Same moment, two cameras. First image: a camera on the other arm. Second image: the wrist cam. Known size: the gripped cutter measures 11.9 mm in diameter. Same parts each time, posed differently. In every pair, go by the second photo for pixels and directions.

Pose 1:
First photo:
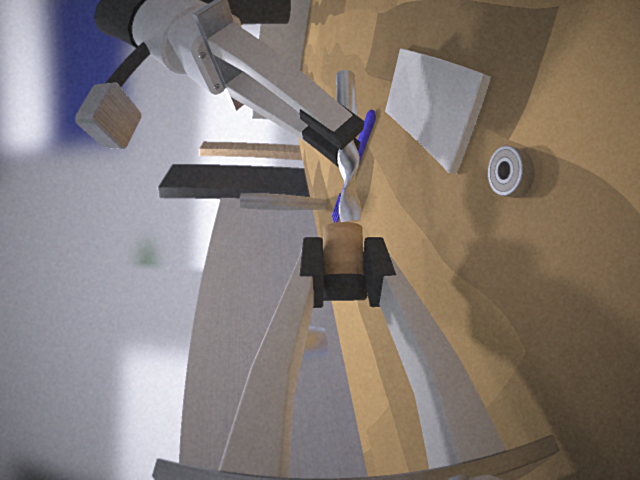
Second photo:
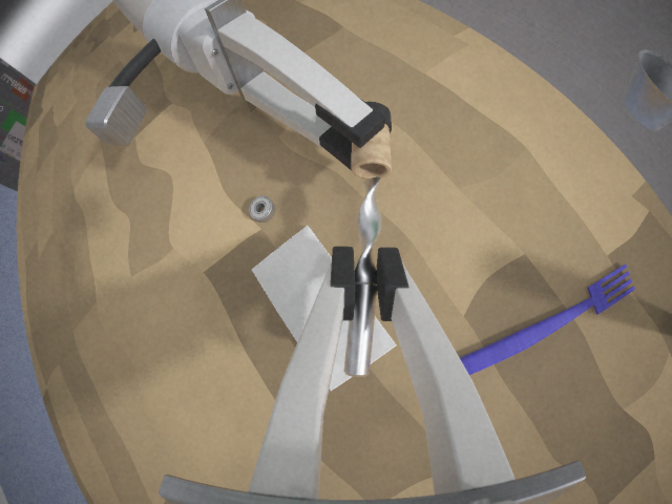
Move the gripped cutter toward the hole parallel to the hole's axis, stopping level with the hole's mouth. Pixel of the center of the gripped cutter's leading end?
x=372, y=175
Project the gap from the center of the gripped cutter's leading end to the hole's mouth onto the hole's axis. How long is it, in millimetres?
3.2 mm

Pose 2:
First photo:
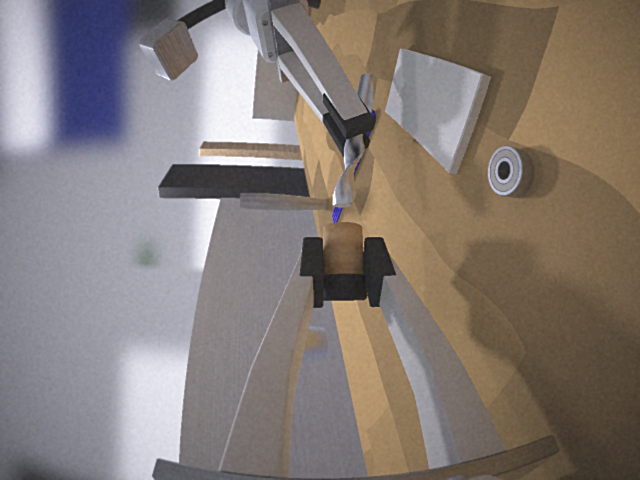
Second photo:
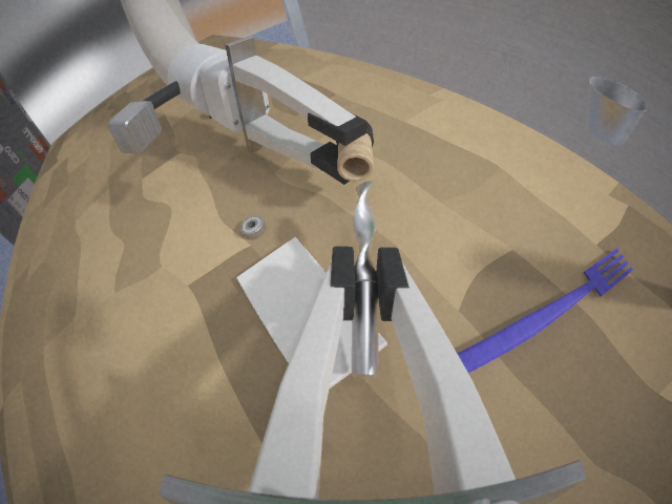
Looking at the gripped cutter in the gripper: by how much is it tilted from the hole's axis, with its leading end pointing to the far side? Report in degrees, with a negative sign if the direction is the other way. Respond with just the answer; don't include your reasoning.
-13
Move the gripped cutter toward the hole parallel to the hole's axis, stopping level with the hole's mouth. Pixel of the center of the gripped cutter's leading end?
x=363, y=169
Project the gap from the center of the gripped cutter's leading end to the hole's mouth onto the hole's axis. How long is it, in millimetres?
13.4 mm

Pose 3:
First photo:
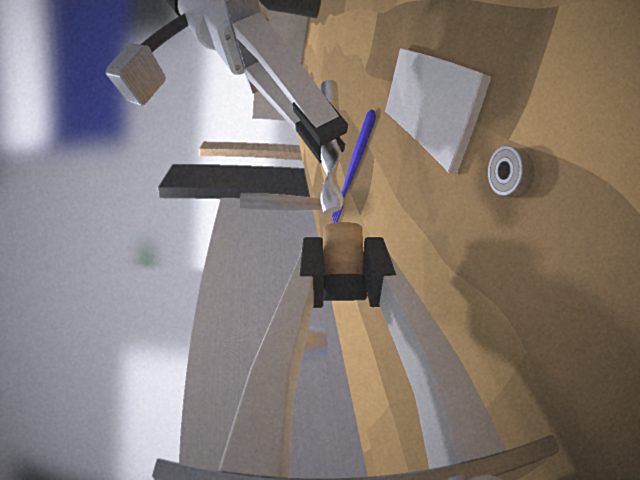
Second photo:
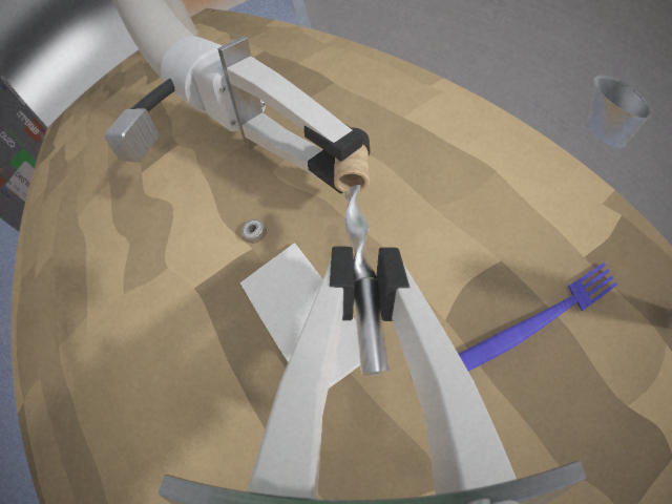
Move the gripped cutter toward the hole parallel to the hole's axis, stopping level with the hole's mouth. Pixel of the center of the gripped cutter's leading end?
x=352, y=177
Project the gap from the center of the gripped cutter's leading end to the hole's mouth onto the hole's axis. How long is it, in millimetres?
9.3 mm

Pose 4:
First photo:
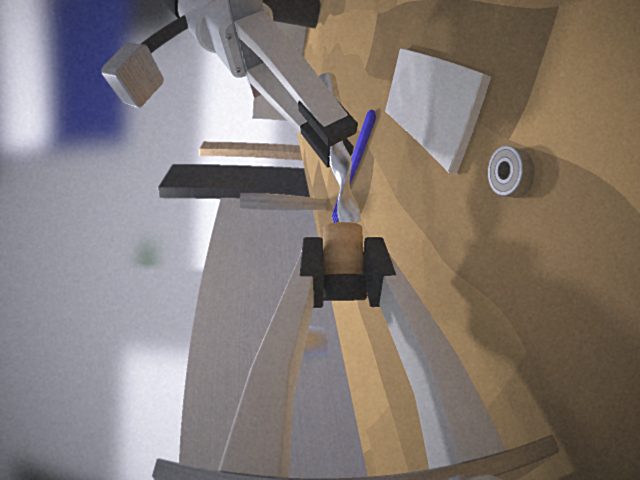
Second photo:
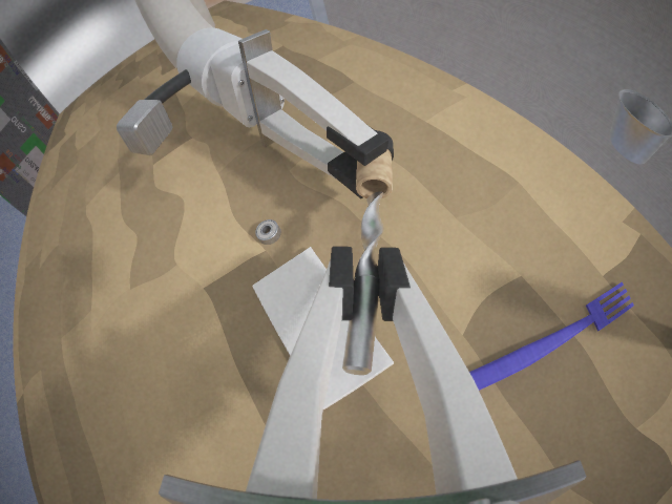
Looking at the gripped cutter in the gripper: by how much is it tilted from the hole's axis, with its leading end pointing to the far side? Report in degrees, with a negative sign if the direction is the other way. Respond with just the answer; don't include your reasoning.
7
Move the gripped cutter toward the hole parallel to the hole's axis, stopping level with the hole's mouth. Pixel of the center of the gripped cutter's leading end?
x=375, y=193
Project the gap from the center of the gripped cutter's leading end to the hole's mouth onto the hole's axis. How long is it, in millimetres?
2.1 mm

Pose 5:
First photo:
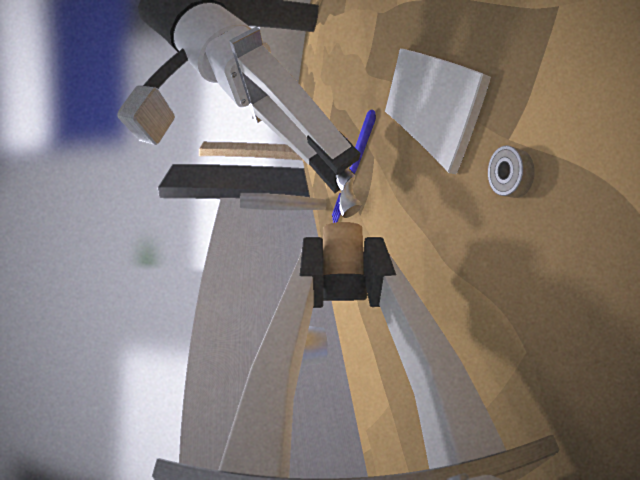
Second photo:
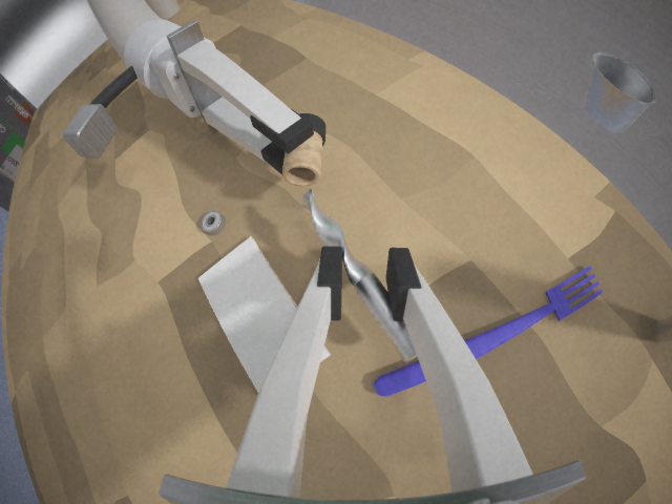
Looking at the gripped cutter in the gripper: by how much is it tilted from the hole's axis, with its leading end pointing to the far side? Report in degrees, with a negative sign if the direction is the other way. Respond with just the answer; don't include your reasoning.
6
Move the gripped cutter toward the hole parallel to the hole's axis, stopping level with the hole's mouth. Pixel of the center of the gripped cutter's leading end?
x=307, y=182
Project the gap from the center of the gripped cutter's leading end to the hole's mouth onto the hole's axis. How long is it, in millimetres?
9.5 mm

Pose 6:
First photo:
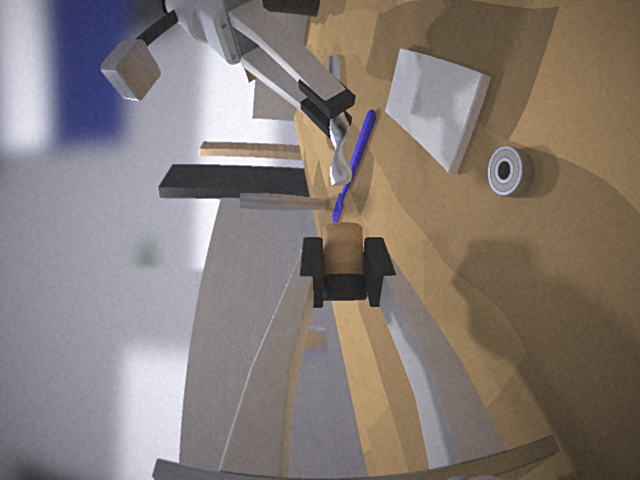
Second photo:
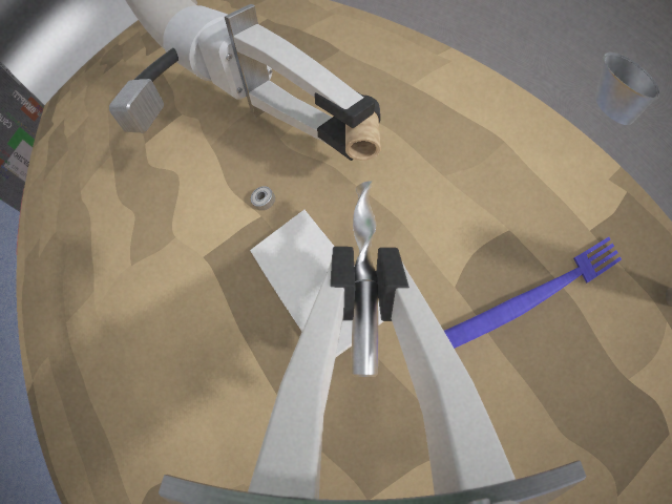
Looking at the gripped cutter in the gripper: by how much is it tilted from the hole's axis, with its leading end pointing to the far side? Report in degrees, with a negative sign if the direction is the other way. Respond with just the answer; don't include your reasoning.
0
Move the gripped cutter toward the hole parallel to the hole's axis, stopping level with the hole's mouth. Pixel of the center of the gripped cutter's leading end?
x=363, y=150
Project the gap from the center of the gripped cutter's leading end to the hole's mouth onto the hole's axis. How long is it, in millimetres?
24.8 mm
